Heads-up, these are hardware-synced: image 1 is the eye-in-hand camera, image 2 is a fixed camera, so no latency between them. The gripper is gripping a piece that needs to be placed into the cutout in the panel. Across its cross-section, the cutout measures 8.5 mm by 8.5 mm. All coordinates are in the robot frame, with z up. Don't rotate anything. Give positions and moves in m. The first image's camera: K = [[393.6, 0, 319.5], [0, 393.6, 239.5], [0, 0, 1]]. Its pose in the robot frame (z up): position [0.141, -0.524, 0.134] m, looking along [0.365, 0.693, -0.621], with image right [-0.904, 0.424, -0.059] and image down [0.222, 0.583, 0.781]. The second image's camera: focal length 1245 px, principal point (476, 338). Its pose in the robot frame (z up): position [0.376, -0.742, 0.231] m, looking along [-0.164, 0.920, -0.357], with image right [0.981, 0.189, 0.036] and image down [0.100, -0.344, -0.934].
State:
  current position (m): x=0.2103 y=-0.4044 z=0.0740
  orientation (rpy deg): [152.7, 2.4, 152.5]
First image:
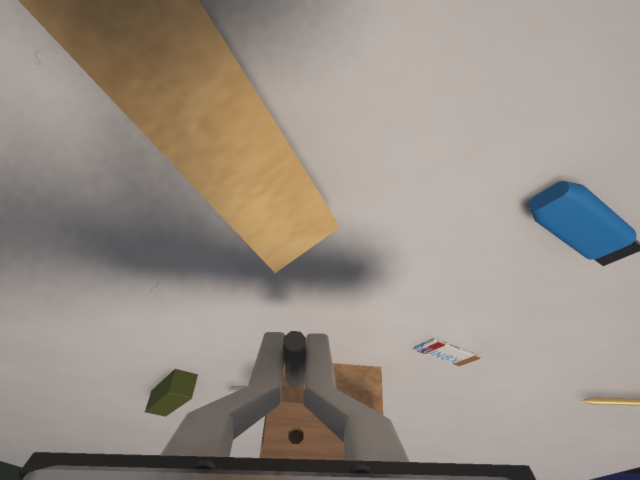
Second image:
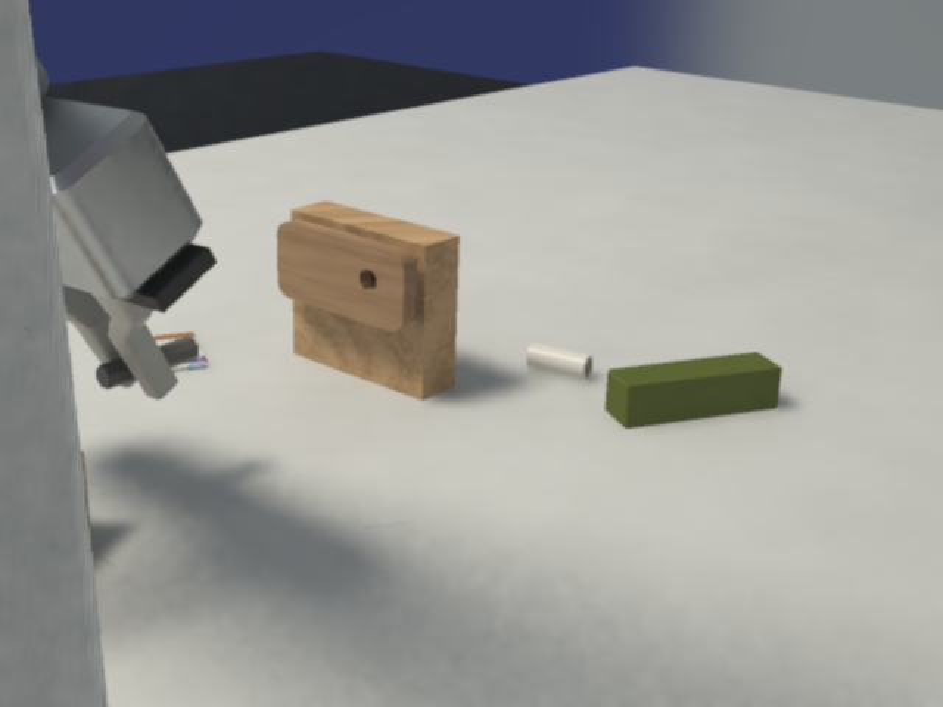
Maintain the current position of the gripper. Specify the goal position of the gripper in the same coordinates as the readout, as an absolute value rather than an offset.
x=0.2103 y=-0.4044 z=0.0740
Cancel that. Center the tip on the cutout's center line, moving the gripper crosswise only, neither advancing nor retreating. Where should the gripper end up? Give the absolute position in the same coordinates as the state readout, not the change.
x=0.2102 y=-0.4044 z=0.0774
